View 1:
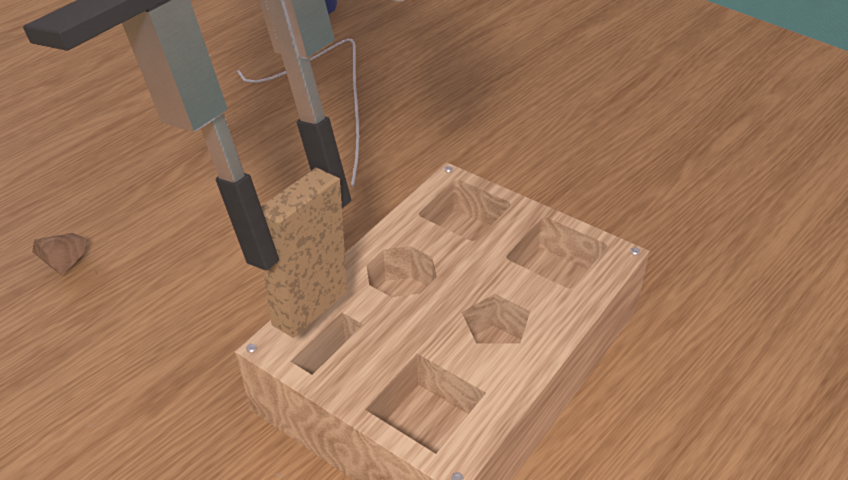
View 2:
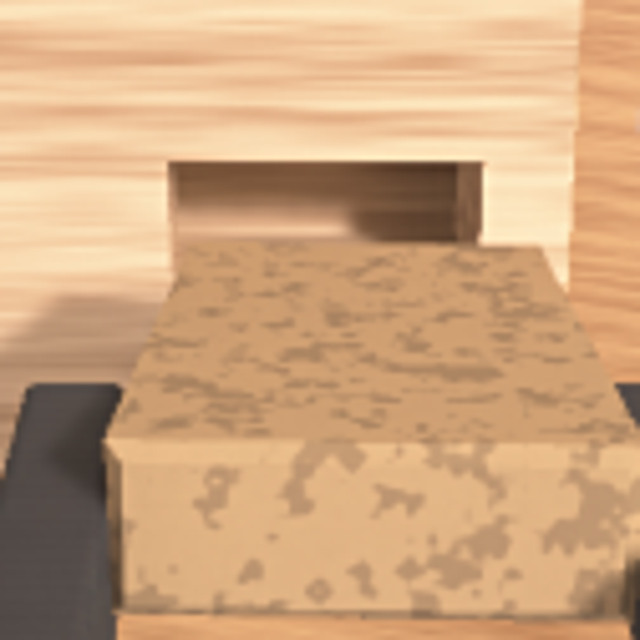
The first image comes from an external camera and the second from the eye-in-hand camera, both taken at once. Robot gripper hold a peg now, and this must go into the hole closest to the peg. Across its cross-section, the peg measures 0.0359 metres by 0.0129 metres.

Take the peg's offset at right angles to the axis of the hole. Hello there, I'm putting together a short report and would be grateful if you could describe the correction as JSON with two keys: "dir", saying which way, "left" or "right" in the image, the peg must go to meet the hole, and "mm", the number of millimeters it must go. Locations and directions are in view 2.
{"dir": "left", "mm": 2.8}
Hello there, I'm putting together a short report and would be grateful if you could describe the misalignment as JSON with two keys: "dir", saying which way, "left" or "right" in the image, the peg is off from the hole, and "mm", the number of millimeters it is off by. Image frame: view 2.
{"dir": "right", "mm": 2.8}
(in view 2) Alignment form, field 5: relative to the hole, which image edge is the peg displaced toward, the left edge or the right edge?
Right edge
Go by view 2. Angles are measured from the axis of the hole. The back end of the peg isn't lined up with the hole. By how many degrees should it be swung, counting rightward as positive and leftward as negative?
+3.6°
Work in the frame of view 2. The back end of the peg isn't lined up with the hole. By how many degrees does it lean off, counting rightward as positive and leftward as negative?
-3.6°
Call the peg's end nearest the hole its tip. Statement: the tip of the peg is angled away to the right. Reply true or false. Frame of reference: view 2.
true
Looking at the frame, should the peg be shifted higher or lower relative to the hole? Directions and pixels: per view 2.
Higher
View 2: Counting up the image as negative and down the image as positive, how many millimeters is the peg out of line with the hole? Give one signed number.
+4.8 mm
